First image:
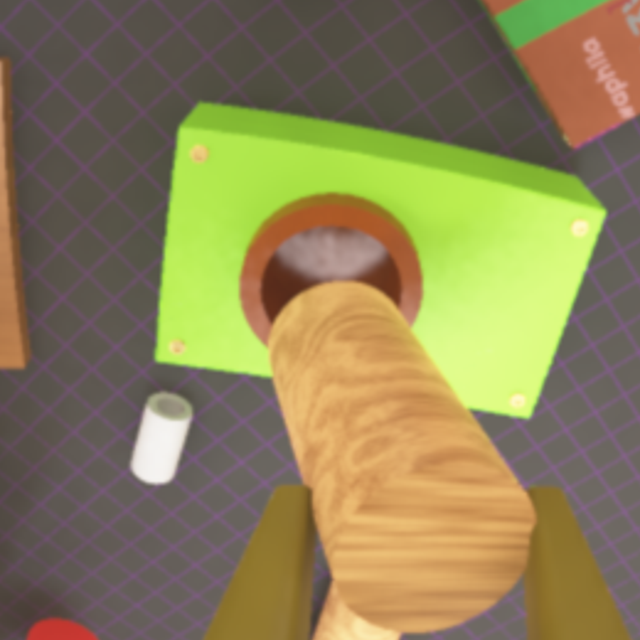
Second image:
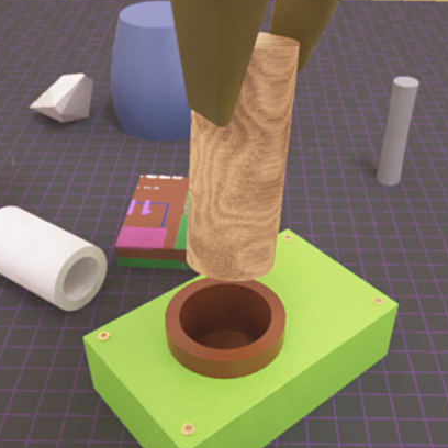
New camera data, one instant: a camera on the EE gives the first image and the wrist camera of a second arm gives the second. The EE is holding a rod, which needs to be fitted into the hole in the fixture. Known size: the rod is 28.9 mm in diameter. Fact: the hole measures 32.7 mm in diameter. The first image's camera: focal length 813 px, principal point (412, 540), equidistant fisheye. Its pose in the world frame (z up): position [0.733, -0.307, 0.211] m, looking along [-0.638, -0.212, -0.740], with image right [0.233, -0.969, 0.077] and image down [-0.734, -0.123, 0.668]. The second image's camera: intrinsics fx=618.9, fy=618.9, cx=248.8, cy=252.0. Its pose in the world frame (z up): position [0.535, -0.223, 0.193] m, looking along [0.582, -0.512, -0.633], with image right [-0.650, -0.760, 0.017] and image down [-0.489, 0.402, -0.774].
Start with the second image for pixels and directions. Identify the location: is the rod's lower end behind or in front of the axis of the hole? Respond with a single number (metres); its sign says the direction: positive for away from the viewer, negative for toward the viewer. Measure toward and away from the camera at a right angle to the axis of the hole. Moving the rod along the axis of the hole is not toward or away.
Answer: 0.0005
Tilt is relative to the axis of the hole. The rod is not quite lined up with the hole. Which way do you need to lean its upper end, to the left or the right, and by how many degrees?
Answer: To the left, 4°
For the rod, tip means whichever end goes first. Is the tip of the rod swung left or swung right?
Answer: It's swung left.
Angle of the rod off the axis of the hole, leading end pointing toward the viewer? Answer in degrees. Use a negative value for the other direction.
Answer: 11
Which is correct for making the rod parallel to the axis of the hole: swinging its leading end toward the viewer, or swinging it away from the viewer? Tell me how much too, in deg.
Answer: 11° away
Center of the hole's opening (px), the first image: (331, 291)
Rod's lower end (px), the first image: (338, 347)
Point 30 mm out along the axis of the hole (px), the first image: (329, 354)
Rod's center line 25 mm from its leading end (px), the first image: (365, 403)
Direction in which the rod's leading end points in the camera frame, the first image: [-0.27, -0.60, 0.76]
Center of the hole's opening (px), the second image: (225, 314)
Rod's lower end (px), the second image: (230, 258)
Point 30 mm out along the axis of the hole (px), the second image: (224, 248)
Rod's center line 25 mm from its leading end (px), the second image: (236, 187)
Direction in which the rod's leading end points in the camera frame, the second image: [-0.08, 0.88, 0.47]
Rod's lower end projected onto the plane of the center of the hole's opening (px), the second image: (231, 313)
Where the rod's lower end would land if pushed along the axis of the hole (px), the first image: (338, 296)
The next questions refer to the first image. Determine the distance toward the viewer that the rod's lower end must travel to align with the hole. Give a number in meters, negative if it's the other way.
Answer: 0.0011
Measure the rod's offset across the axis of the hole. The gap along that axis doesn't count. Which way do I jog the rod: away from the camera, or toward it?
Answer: toward
